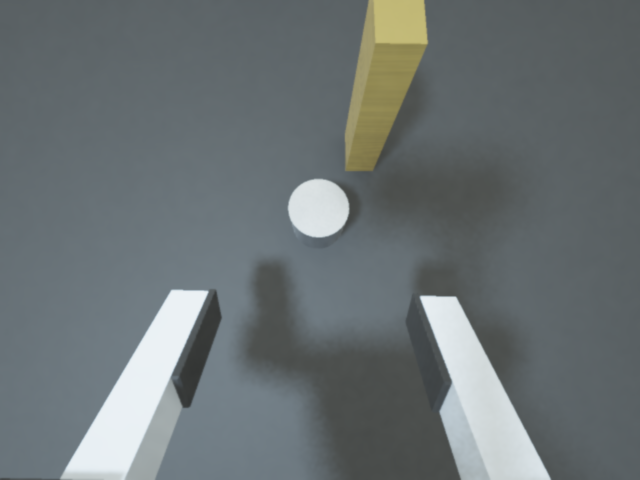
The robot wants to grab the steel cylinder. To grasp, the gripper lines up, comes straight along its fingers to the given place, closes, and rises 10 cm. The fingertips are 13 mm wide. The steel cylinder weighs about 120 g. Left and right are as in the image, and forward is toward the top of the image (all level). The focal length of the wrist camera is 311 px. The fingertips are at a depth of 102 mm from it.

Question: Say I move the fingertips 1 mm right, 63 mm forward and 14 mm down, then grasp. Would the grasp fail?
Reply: Yes

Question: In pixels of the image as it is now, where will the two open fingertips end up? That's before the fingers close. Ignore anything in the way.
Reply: (243, 147) and (392, 152)

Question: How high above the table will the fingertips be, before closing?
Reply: 40 mm

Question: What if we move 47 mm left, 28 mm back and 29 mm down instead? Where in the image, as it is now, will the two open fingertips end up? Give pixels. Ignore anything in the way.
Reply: (116, 376) and (273, 379)

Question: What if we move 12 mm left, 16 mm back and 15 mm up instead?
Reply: (155, 362) and (384, 367)

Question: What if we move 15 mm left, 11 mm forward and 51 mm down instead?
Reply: (221, 281) and (347, 284)
